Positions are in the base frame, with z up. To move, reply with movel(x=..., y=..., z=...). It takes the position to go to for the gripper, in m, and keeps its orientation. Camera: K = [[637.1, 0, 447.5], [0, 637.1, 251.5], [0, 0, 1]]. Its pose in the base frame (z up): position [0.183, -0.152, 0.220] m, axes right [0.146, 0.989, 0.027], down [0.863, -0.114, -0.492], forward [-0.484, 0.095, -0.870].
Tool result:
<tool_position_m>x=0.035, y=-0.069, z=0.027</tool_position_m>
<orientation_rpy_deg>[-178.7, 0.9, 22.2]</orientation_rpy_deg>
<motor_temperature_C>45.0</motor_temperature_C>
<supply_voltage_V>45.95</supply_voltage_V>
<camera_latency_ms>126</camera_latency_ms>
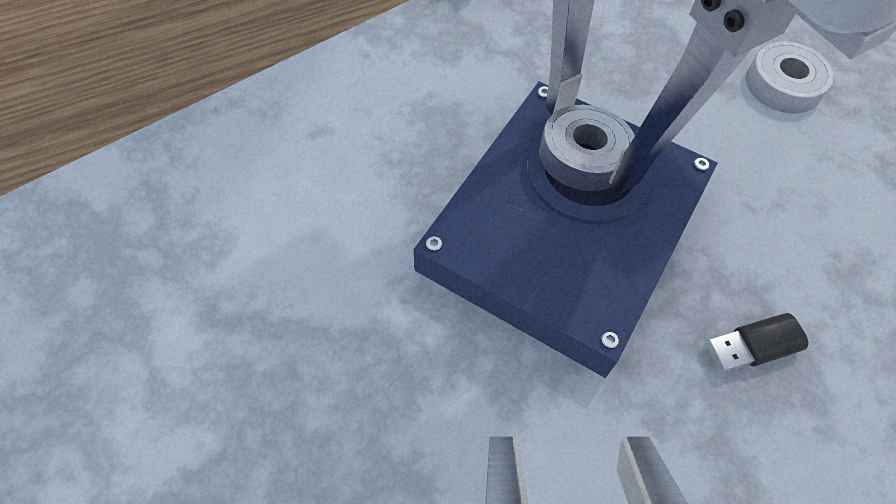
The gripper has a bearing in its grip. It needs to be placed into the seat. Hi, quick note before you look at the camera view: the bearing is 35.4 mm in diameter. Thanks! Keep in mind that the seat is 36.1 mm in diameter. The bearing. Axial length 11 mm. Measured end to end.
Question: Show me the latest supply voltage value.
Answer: 45.95 V
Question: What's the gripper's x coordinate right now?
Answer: 0.035
